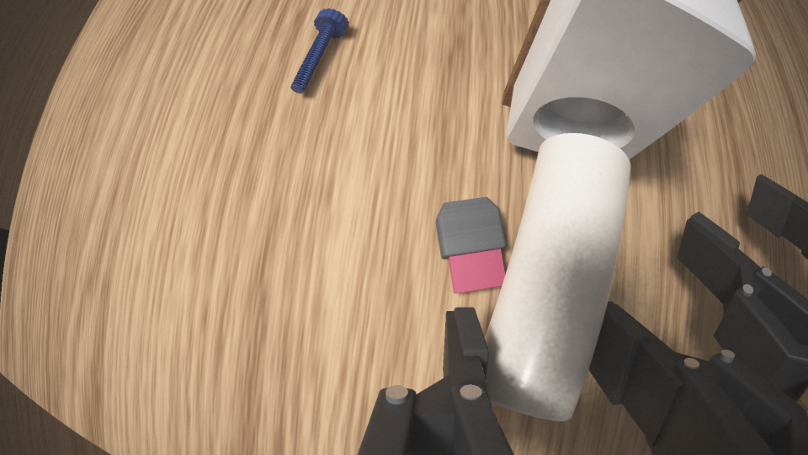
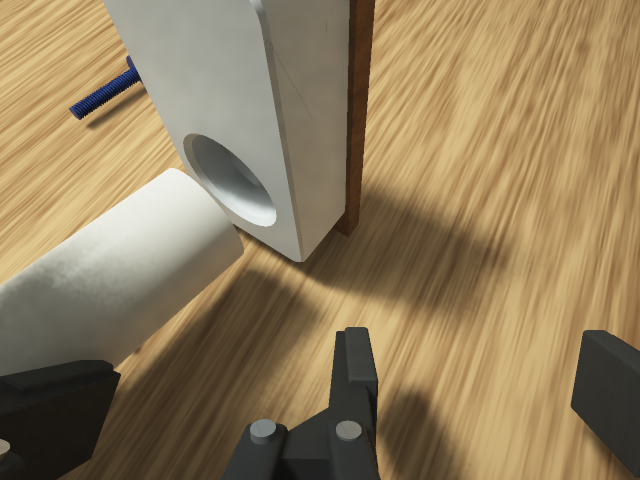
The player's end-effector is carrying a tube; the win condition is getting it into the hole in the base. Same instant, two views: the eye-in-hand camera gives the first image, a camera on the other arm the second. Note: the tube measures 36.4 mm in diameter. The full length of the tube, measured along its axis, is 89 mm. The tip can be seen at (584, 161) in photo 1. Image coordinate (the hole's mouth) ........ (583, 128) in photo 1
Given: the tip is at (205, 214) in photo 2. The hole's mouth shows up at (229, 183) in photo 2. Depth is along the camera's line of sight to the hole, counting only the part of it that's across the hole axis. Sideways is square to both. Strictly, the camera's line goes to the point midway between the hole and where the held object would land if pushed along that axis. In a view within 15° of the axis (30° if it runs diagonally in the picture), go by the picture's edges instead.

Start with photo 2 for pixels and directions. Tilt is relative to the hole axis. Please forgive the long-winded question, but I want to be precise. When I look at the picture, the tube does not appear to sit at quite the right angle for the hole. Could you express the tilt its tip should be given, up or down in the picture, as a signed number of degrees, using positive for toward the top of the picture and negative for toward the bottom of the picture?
+6°

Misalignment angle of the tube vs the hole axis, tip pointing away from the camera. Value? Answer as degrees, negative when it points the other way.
-1
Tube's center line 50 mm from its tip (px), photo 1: (555, 290)
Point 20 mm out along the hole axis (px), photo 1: (579, 174)
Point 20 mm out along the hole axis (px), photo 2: (188, 223)
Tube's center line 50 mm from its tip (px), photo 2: (66, 323)
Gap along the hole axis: 14 mm
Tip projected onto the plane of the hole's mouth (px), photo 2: (233, 186)
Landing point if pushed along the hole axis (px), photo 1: (586, 130)

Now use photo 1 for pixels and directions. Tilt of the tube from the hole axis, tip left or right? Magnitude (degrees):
Right, 4 deg

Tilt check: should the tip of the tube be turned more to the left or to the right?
left

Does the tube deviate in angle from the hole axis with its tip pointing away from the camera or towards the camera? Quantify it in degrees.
Away, 5 deg
